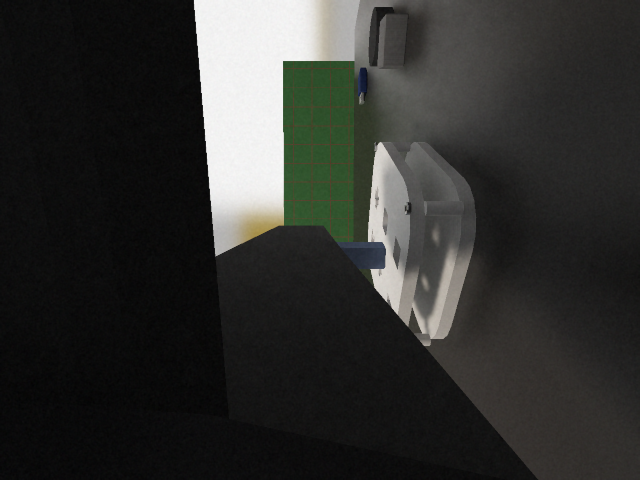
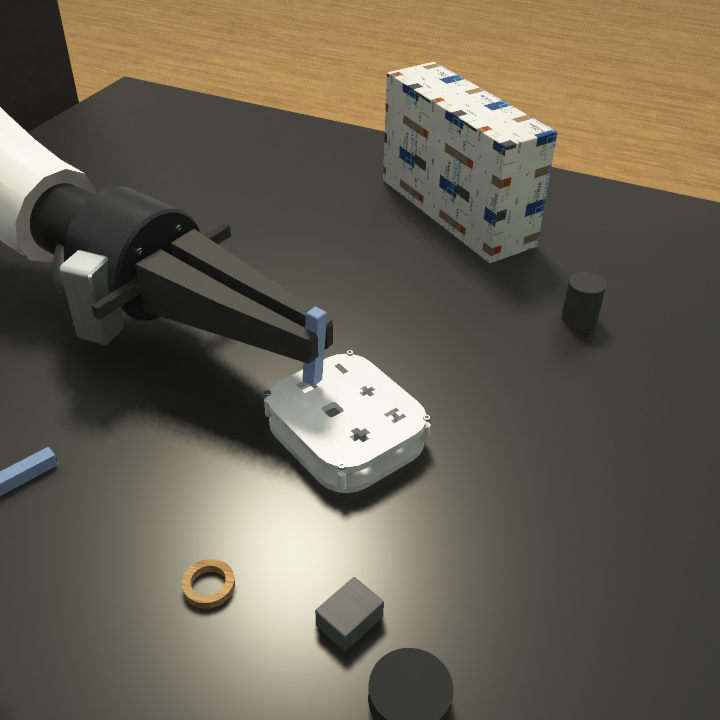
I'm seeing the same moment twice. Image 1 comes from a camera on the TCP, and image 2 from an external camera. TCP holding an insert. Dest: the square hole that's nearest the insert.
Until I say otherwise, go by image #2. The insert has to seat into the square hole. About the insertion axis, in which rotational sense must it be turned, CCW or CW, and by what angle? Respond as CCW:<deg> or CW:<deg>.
CW:16
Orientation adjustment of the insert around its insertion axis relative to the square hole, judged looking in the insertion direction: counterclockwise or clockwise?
clockwise
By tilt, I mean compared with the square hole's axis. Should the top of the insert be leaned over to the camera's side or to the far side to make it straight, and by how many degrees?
To the far side, 2 degrees.
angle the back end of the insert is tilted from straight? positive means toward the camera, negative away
+2°
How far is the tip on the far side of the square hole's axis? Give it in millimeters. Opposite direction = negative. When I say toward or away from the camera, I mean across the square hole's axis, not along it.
-0.4
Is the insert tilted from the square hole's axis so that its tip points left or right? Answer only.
left
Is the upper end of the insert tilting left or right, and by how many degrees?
Right, 4 degrees
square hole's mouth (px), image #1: (396, 252)
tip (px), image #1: (384, 255)
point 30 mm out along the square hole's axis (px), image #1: (319, 252)
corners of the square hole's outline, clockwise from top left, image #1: (395, 235), (400, 249), (397, 270), (392, 256)
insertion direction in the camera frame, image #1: [1.00, 0.00, 0.00]
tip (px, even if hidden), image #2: (312, 380)
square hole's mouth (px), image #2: (307, 385)
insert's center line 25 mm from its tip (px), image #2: (314, 350)
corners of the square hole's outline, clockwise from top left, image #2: (295, 384), (308, 378), (318, 386), (305, 393)
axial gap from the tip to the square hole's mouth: 4.1 mm
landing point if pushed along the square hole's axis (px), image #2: (312, 385)
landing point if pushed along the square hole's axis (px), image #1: (394, 255)
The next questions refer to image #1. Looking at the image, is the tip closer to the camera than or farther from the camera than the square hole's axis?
farther
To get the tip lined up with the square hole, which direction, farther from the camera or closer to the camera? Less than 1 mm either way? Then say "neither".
closer
